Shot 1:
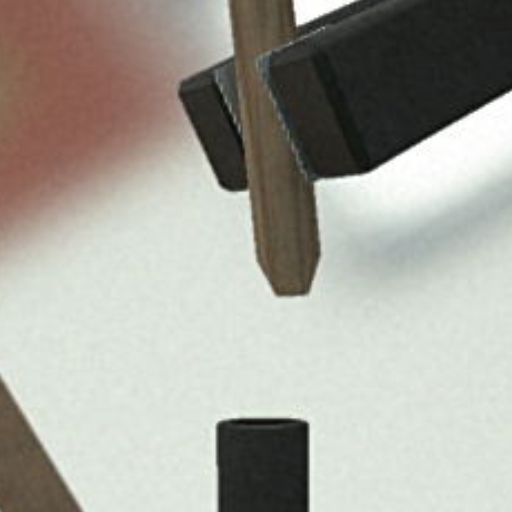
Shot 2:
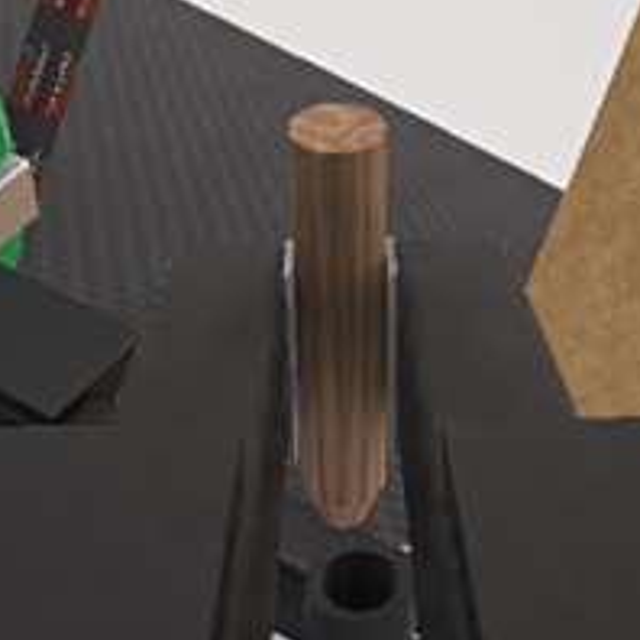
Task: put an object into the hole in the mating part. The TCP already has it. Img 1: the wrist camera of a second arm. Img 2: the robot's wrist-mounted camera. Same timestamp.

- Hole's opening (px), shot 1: [262, 421]
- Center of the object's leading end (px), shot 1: [292, 295]
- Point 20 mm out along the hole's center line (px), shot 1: [261, 285]
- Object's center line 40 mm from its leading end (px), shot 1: [264, 26]
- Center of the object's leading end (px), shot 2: [344, 512]
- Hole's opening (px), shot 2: [359, 580]
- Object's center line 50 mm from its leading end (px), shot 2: [337, 139]
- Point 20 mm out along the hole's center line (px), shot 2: [359, 475]
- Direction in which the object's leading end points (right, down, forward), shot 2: [0.04, 0.80, 0.60]
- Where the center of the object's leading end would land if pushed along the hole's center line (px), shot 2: [345, 608]
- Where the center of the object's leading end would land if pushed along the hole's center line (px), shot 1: [293, 420]
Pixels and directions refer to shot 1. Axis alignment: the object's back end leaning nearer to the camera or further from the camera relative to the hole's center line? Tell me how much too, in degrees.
Nearer, 3.6°
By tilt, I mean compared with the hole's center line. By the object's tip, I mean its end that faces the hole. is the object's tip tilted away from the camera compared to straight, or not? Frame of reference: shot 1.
yes
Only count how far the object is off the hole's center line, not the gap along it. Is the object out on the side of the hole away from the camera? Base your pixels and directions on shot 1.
Yes
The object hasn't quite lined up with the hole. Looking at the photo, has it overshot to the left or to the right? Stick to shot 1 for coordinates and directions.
It has overshot to the right.
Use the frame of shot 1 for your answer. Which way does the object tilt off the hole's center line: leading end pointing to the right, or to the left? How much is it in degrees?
Right, 5.0°
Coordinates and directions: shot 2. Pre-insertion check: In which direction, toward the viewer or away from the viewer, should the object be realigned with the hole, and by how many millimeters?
Away from the viewer, 4.3 mm
